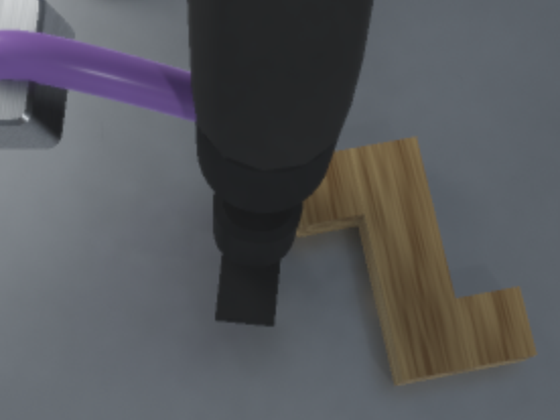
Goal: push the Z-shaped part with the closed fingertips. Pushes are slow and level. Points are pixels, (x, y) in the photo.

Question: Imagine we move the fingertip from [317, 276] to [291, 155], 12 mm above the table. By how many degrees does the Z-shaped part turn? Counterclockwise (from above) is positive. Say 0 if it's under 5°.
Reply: -29
